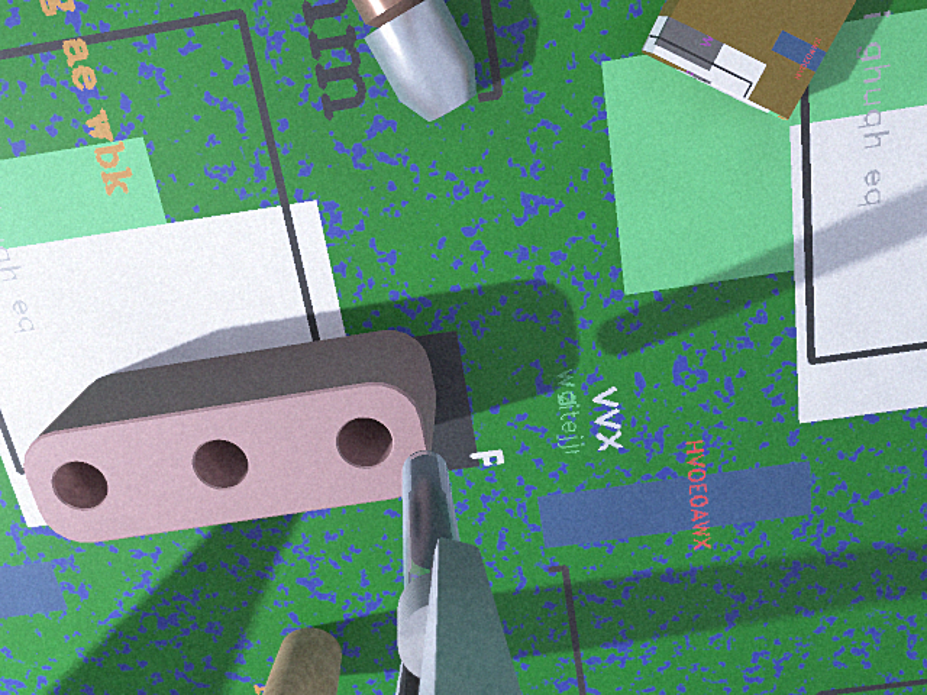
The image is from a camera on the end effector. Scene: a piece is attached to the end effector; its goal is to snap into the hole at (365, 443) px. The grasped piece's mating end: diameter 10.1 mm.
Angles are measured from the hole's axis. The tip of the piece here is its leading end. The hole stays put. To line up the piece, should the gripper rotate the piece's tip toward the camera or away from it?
Rotate the tip 11° toward the camera.
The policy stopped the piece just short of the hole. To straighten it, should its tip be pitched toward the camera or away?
Its tip should be pitched toward the camera.
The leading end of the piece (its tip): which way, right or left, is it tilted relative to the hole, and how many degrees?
Left, 3°
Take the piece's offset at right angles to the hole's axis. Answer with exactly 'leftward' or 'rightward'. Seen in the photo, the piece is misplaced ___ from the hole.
rightward
